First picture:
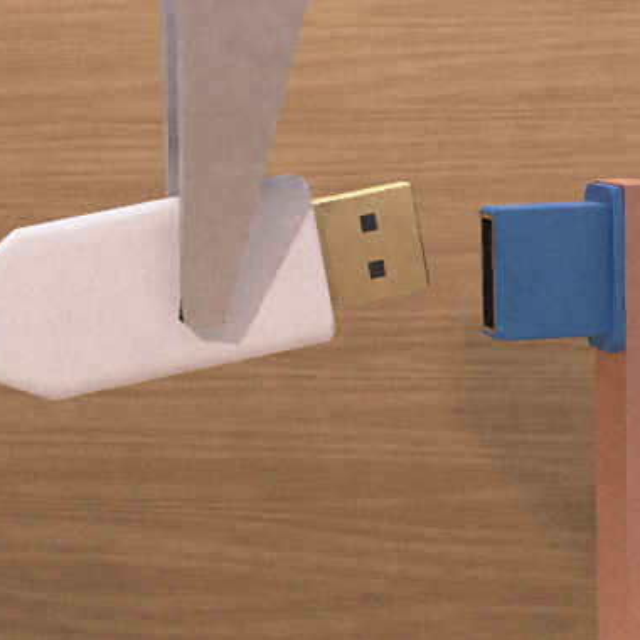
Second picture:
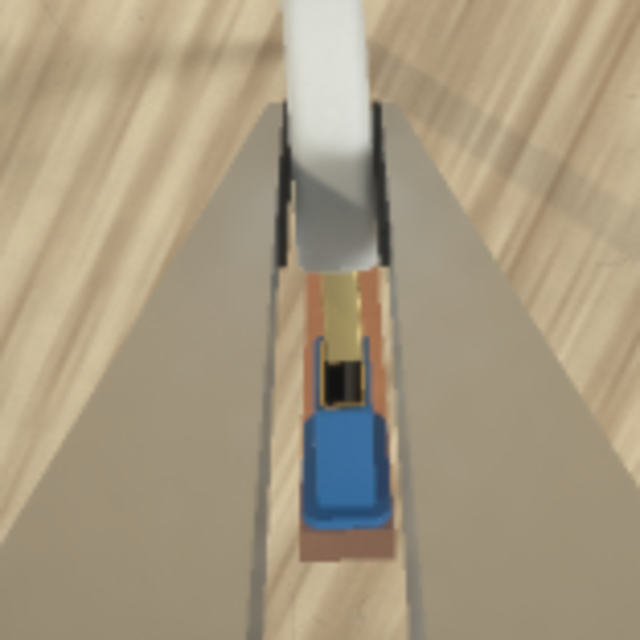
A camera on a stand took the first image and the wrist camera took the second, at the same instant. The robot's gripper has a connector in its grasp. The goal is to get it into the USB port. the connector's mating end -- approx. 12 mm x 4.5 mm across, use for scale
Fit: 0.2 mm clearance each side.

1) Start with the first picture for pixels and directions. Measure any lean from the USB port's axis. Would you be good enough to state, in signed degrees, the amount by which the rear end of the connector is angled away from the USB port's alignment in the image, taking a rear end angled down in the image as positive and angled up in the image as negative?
+9°

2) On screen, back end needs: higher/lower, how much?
Higher, 9°

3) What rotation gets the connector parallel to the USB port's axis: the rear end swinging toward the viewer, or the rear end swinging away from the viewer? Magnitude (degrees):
Away, 1°

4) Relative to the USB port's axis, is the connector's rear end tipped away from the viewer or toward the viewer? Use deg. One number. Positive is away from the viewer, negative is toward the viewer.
-1

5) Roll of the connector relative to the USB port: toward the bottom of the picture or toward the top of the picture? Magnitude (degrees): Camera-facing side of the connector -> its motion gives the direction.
0°
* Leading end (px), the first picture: (416, 234)
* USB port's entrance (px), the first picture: (488, 273)
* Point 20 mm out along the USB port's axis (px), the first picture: (314, 281)
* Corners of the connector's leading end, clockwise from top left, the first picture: (402, 181), (412, 183), (430, 288), (421, 284)
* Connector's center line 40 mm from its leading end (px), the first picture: (69, 307)
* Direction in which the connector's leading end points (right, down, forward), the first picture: [0.96, -0.22, 0.16]
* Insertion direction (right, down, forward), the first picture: [0.99, -0.06, 0.16]
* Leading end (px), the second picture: (344, 337)
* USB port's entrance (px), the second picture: (342, 371)
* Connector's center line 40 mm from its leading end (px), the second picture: (324, 17)
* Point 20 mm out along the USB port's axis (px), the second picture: (337, 228)
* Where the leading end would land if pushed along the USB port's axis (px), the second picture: (346, 396)
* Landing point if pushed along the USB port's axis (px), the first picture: (486, 231)
